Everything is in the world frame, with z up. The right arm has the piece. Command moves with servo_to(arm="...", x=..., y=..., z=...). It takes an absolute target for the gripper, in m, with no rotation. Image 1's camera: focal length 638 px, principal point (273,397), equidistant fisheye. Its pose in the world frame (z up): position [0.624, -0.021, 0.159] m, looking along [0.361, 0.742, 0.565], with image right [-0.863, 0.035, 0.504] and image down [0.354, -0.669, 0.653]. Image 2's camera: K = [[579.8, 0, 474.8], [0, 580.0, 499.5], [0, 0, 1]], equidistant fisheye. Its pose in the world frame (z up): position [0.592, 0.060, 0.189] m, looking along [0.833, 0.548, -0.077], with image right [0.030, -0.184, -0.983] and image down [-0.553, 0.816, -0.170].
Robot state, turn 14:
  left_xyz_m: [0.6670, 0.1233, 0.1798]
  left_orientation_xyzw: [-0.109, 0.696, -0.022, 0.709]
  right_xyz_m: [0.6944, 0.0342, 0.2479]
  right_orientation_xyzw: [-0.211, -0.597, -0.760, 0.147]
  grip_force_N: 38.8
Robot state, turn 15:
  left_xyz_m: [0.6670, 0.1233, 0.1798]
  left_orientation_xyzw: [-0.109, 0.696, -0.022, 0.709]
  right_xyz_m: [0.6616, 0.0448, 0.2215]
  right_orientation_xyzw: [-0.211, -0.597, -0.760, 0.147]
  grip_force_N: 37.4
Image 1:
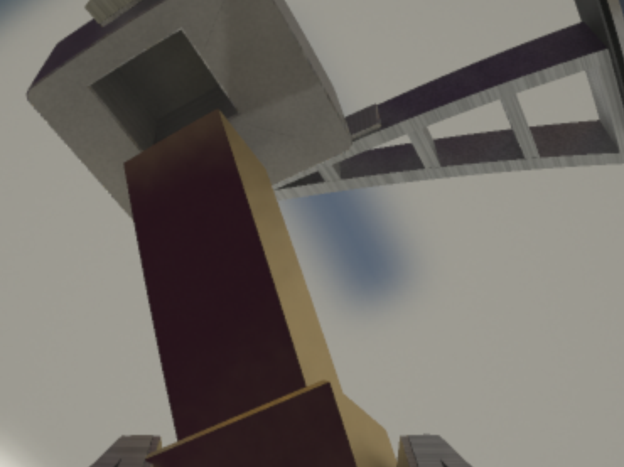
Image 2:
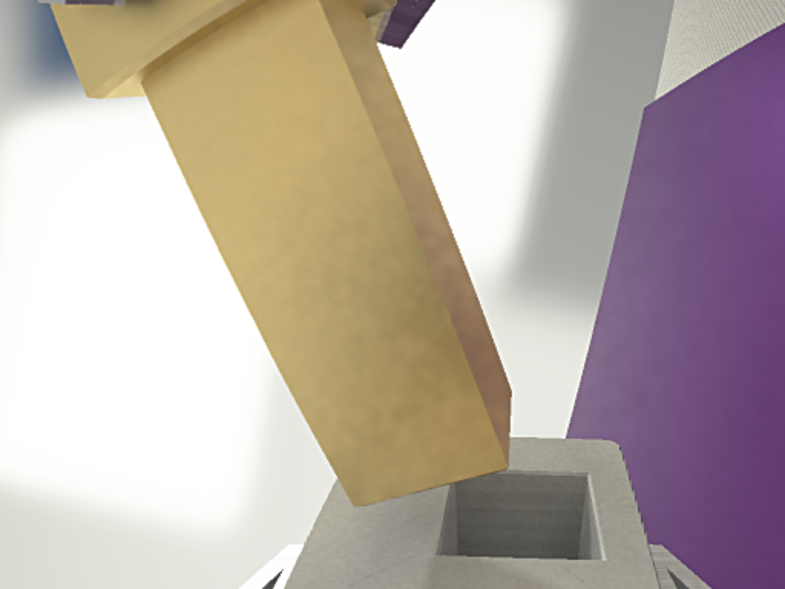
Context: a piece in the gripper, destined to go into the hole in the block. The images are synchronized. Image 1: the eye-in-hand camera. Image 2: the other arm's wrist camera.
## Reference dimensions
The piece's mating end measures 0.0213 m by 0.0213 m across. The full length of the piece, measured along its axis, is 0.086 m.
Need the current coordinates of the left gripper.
[0.6670, 0.1233, 0.1798]
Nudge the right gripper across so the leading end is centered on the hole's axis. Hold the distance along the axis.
servo_to(arm="right", x=0.6620, y=0.0425, z=0.2098)
